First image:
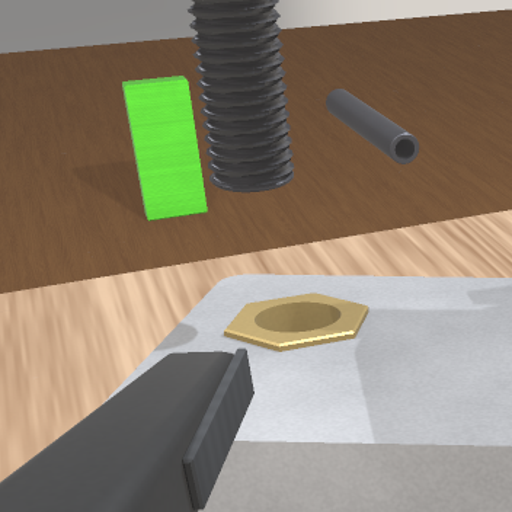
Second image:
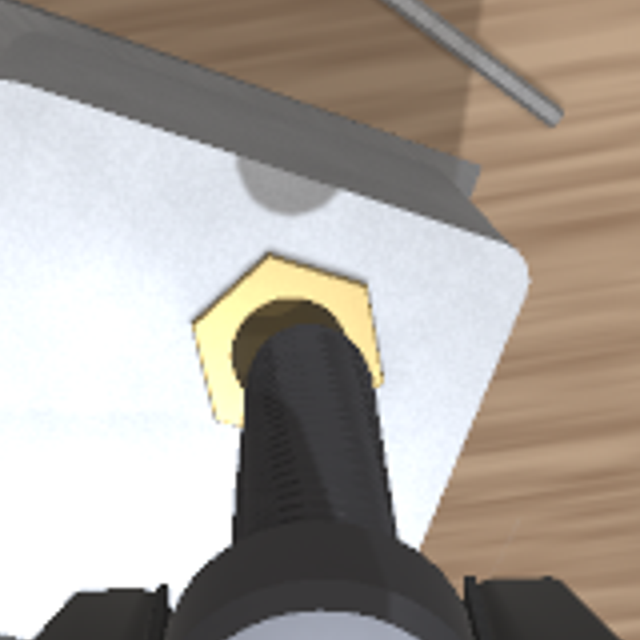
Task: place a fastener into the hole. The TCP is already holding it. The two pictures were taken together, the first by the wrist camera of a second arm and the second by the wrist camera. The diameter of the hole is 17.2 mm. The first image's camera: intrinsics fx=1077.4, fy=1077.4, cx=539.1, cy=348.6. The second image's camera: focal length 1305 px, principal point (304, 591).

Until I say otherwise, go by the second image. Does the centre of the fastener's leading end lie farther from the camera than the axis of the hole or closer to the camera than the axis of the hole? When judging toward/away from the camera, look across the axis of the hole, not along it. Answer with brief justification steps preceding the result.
The second image: tip at (309, 384), hole at (289, 355)
The first image: tip at (252, 179), hole at (298, 316)
Let g be the gap along the axis, d the offset away from the second image's camera, and s the offset to the right in the second image
s ≈ 1.4 mm
In the second image it looks 4.0 mm out along the axis: 0.34 g + 0.94 d - 0.01 s = 4.0
In the first image it looks 26.7 mm out along the axis: 0.94 g + 0.11 d + 0.33 s = 26.7
Solving: g = 28.6 mm, d = -6.1 mm
=> closer
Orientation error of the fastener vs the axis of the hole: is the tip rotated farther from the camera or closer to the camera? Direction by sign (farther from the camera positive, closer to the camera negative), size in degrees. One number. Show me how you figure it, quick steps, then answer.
If it were straight, the fastener would be seen about 21° from end-on
It's seen about 20° from end-on
Its tail end leans 21 - 20 = 1° closer to the camera, so its tip points farther from the camera
=> 1
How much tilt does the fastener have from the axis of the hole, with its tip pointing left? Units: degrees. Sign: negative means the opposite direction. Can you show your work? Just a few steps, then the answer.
Tip at (309, 384)
50 mm back along its center line: (315, 571)
If it were straight, that would be at (367, 576)
The difference has a component of 48.1 px left
At about 11.05 px/mm, that's 48.1 / 11.05 = 4.4 mm
Its tail end leans asin(4.4 / 50) = 5° that way, so its tip points right
=> -5
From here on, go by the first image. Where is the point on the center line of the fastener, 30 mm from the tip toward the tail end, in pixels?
(234, 17)
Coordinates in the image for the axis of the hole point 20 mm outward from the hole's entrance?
(289, 220)
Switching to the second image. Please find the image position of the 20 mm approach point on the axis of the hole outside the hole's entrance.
(303, 405)
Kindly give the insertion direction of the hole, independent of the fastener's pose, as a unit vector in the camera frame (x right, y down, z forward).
[-0.10, -0.49, 0.87]
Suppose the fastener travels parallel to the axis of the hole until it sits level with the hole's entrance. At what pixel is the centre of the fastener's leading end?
(288, 314)
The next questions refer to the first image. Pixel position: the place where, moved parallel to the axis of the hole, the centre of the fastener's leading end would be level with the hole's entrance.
(267, 320)
